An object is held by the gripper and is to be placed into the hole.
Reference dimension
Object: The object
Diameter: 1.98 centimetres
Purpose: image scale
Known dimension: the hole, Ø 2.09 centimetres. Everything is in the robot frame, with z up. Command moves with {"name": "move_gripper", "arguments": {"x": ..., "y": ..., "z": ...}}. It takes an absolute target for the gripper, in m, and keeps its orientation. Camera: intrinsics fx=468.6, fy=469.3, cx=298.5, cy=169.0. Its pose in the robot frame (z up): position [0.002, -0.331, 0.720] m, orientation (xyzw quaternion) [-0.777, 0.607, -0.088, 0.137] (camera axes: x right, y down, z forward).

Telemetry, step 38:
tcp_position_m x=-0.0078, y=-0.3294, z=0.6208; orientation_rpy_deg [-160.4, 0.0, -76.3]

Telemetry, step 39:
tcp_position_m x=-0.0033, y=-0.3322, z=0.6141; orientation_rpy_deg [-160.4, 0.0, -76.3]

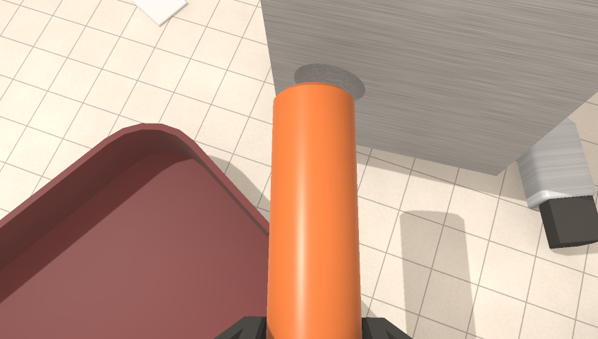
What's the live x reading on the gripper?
-0.0033 m
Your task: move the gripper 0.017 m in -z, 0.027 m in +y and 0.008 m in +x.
{"name": "move_gripper", "arguments": {"x": 0.0047, "y": -0.3052, "z": 0.5971}}
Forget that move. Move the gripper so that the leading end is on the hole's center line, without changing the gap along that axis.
{"name": "move_gripper", "arguments": {"x": -0.0033, "y": -0.3334, "z": 0.5977}}
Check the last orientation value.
[-160.4, 0.0, -76.3]
